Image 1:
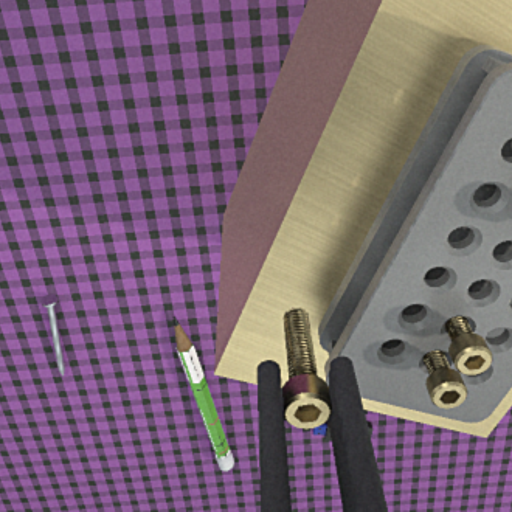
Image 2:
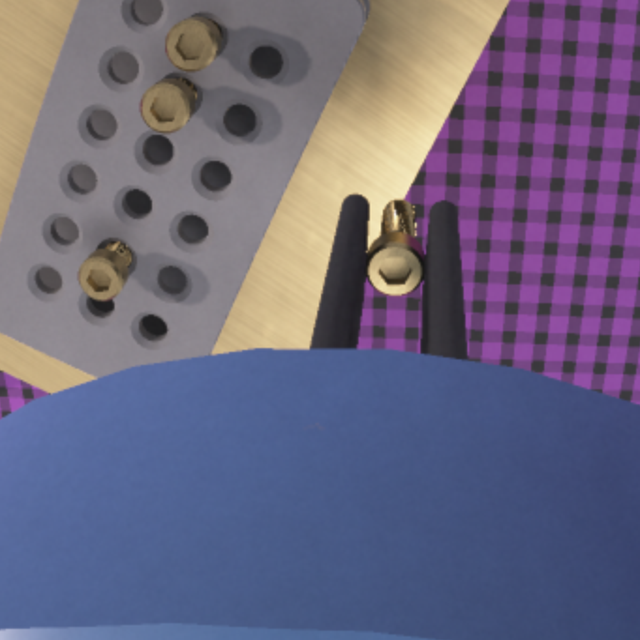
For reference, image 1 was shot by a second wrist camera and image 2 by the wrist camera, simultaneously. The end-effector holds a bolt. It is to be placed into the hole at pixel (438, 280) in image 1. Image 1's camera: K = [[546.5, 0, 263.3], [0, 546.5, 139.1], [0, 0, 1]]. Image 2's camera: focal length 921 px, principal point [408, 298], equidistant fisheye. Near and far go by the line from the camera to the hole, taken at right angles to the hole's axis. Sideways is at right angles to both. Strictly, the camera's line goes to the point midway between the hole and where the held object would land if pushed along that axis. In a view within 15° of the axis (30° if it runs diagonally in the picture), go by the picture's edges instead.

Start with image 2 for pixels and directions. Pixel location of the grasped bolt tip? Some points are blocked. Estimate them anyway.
[399, 213]
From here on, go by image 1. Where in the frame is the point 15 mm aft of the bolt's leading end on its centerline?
[302, 370]
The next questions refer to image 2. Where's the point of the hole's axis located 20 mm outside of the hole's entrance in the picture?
[189, 214]
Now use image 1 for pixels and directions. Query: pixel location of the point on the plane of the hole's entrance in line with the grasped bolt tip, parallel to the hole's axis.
[292, 285]
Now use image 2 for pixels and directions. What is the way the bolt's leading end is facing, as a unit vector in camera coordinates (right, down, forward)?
[0.02, -0.44, 0.90]
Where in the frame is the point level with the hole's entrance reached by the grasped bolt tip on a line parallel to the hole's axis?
[400, 194]
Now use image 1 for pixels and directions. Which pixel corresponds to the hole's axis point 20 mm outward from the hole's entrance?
[469, 343]
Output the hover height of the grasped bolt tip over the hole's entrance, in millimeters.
10.5 mm
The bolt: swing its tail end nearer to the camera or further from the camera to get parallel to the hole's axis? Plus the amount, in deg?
further, 0.6 degrees
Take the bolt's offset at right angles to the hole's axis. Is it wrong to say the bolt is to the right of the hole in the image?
Yes
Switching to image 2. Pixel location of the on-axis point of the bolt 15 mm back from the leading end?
[396, 246]
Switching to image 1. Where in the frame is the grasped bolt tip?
[296, 317]
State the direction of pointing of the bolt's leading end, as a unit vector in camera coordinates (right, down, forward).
[-0.03, -0.42, 0.91]
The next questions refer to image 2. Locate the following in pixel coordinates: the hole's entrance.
[214, 178]
